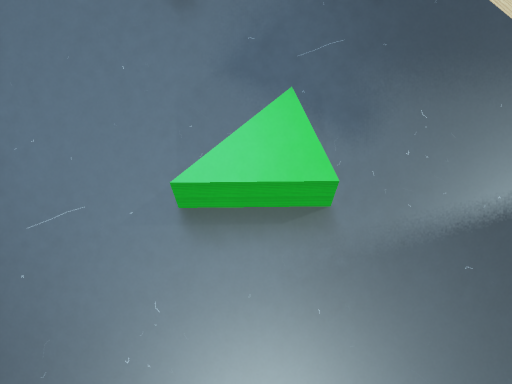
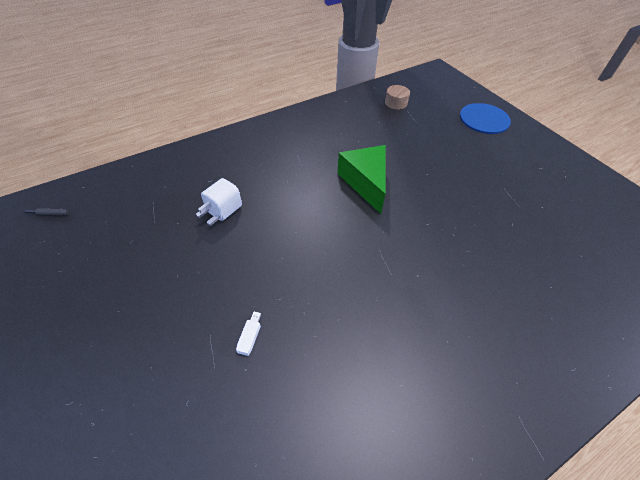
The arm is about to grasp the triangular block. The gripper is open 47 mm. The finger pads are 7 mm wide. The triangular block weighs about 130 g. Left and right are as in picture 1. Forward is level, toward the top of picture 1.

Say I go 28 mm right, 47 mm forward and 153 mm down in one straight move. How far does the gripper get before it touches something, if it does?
All the way
